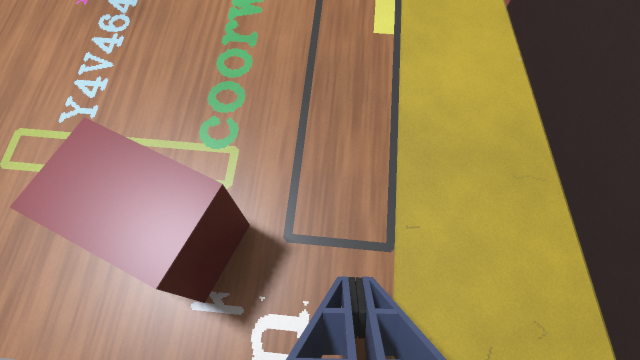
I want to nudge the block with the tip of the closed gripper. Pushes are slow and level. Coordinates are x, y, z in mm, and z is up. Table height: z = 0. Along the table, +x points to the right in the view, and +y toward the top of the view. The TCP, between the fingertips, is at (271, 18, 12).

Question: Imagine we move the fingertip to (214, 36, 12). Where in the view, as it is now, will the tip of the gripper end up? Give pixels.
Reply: (199, 238)

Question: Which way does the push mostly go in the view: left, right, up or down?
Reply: left

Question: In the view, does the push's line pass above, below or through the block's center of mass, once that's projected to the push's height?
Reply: Through it

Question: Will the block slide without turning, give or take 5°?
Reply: Yes
